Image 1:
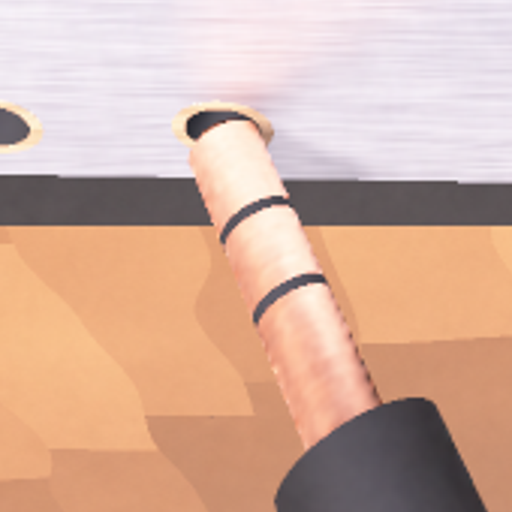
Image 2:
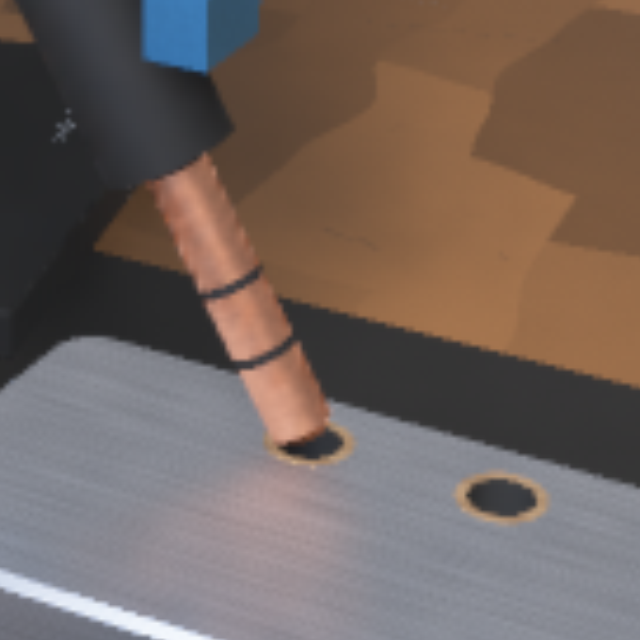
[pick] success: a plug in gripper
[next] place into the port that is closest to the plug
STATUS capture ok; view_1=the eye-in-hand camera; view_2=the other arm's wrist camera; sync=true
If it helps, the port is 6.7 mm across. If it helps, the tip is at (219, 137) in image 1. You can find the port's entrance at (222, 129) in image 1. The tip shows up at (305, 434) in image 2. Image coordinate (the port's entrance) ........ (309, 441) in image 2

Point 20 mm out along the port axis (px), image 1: (181, 364)
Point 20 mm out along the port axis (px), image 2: (318, 256)
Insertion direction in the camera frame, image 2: [-0.06, 0.85, 0.52]
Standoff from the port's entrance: 1.2 mm
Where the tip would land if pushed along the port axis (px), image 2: (305, 445)
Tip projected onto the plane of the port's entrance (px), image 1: (222, 124)
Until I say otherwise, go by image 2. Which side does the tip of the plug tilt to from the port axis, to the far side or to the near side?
Near side
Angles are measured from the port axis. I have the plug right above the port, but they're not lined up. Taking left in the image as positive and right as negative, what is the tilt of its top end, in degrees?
28°
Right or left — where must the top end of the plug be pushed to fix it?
It must be pushed to the right.
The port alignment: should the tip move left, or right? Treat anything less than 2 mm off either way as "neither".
neither
